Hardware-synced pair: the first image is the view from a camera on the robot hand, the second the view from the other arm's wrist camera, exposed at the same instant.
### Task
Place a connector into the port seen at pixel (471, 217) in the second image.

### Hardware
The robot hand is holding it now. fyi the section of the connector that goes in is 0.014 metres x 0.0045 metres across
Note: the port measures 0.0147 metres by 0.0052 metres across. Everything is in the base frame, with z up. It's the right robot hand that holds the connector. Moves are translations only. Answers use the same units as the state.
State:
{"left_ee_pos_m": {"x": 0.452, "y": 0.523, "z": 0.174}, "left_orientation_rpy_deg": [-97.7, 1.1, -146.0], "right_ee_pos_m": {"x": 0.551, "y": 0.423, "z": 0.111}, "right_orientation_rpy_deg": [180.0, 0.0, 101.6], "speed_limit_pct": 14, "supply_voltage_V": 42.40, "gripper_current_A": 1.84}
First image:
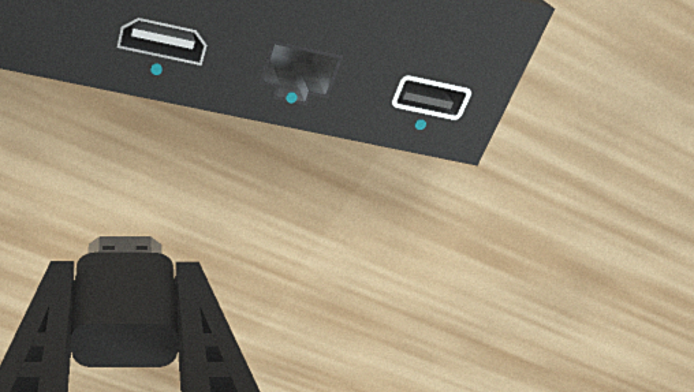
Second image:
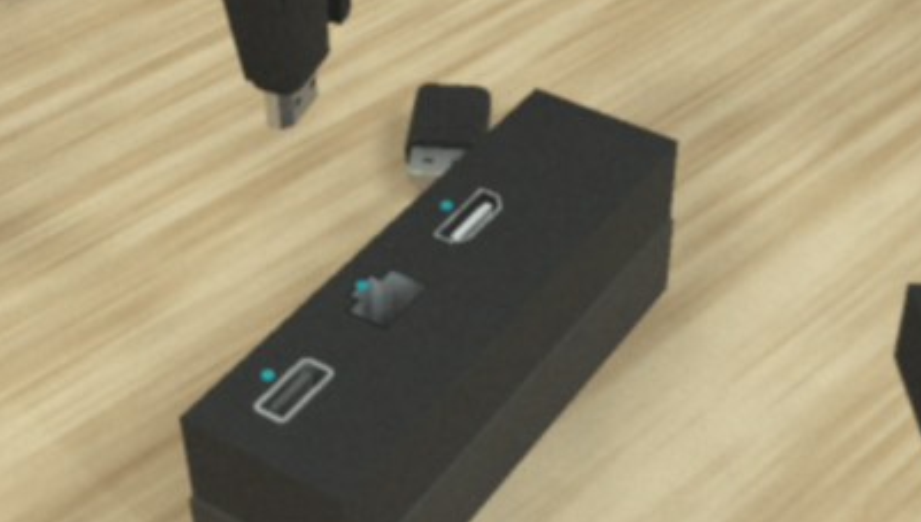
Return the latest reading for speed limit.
14%

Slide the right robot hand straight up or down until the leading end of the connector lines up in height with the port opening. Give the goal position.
{"x": 0.551, "y": 0.423, "z": 0.102}
